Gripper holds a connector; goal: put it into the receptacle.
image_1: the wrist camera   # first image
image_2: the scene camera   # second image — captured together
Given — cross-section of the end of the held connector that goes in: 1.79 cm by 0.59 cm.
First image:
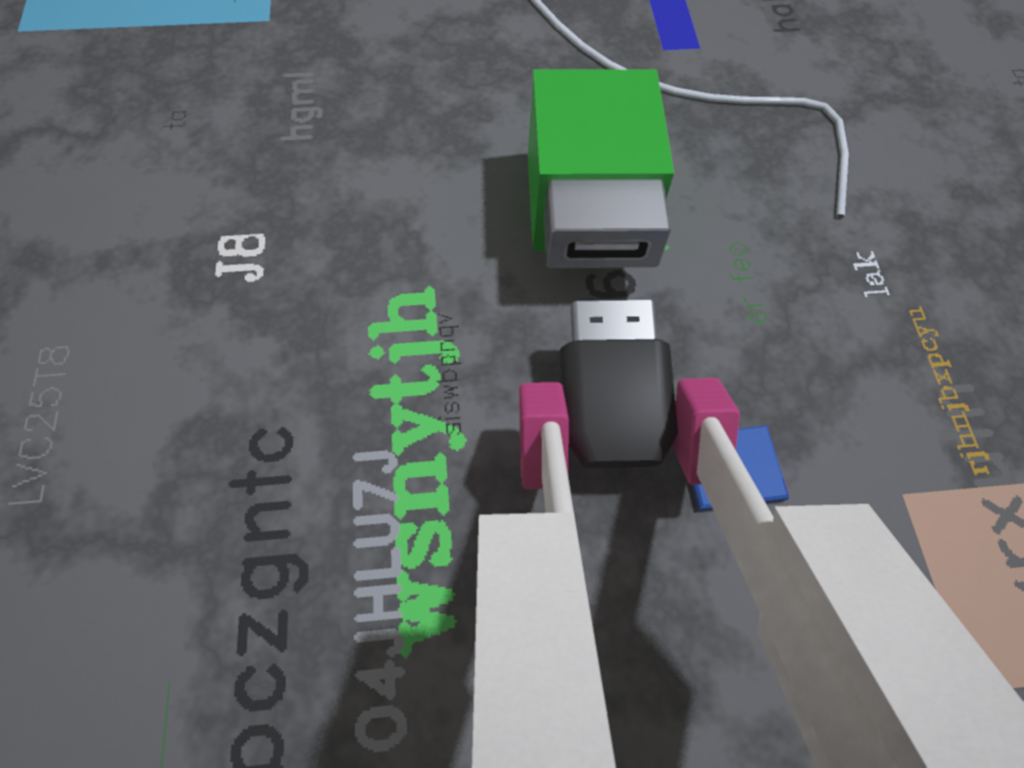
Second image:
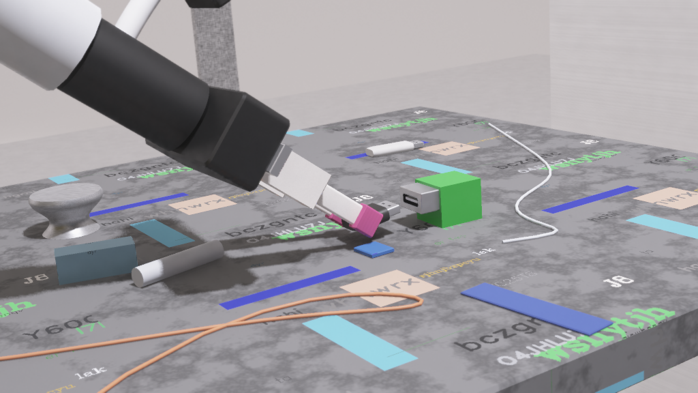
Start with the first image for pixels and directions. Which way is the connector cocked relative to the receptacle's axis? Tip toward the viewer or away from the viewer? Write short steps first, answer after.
Tip at (611, 305)
30 mm back along its center line: (620, 438)
If it were straight, that would be at (625, 431)
The difference has a component of 8.5 px away from the viewer
At about 1.9 px/mm, that's 8.5 / 1.9 = 4.5 mm
Its back end leans asin(4.5 / 30) = 9° that way, so its tip points toward the viewer
So: Toward

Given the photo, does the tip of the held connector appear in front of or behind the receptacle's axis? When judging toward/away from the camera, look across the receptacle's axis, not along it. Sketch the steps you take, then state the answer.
The first image: tip at (611, 305), receptacle at (607, 249)
The second image: tip at (393, 206), receptacle at (410, 200)
Let g be the gap along the axis, d the offset away from the first image's camera, and s the offset to the right in the first image
s ≈ -0.3 mm
In the first image it looks 12.1 mm out along the axis: 0.81 g + 0.59 d = 12.1
In the second image it looks 1.4 mm across the axis (down is positive): 0.99 d + 0.12 s = 1.4
Solving: g = 13.9 mm, d = 1.5 mm
So: Behind

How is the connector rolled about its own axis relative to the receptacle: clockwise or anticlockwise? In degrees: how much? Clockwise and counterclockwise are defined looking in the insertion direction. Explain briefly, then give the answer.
Across its tip, its midline runs from (571, 306) to (652, 304)
Matched to the receptacle, that would run from (571, 305) to (652, 305)
So it's rolled about 2° anticlockwise
So: 2° anticlockwise

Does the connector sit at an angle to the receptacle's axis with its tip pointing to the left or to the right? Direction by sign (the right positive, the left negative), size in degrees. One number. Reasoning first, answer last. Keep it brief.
Tip at (611, 305)
30 mm back along its center line: (620, 438)
If it were straight, that would be at (625, 431)
The difference has a component of 5.5 px to the left
At about 4.95 px/mm, that's 5.5 / 4.95 = 1.1 mm
Its back end leans asin(1.1 / 30) = 2° that way, so its tip points to the right
So: 2
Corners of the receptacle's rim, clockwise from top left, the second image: (402, 193), (417, 198), (418, 207), (403, 201)
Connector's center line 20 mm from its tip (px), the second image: (367, 216)
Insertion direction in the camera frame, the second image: [0.87, -0.19, 0.46]
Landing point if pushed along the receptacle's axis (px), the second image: (410, 202)
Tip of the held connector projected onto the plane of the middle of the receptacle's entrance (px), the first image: (606, 253)

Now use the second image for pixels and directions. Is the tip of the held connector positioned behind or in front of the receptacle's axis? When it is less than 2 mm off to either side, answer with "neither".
neither
